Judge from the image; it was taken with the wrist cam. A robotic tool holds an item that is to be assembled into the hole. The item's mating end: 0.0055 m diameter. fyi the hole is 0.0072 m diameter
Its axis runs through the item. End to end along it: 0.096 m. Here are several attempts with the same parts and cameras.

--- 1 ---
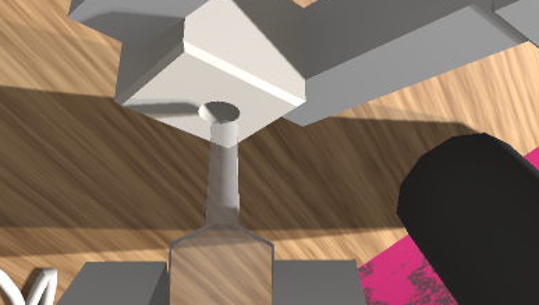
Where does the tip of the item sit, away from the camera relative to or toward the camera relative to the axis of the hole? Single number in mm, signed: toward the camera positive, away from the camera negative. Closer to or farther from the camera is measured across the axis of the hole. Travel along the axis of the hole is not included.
1.3
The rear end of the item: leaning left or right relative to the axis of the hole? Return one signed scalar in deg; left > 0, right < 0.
-1
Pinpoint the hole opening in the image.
(219, 112)
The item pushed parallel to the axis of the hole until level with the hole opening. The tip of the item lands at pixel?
(224, 109)
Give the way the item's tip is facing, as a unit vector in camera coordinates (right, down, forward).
[0.00, -0.97, 0.25]
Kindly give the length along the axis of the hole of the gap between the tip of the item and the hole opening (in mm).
3.1 mm

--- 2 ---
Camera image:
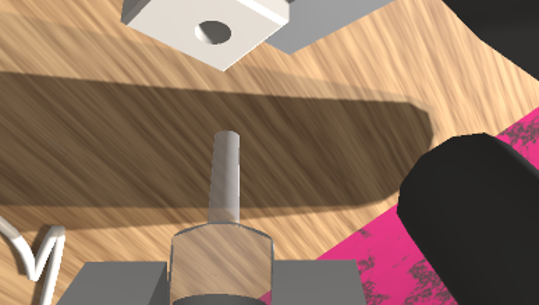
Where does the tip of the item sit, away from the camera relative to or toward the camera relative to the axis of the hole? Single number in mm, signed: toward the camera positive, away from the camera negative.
-0.1
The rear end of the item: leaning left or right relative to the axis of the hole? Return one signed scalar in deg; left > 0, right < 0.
0
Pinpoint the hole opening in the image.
(213, 32)
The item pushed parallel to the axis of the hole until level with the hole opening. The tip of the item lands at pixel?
(230, 34)
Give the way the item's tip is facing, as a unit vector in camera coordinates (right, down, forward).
[0.00, -0.88, 0.47]
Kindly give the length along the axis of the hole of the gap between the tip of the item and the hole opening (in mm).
23.5 mm

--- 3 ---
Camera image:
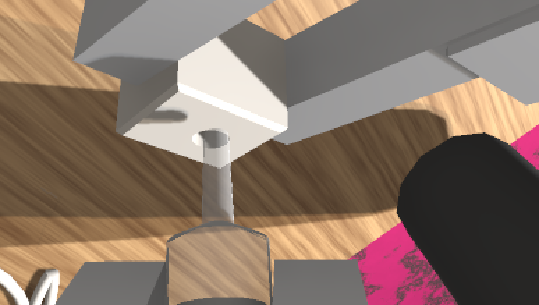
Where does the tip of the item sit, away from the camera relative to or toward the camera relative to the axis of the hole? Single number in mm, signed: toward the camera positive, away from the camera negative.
8.9
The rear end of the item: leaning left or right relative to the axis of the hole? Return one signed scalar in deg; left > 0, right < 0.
-2
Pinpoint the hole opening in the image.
(210, 139)
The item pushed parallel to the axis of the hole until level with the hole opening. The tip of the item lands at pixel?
(216, 115)
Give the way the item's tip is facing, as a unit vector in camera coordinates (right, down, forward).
[-0.05, -0.90, 0.42]
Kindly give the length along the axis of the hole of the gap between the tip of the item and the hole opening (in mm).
3.7 mm
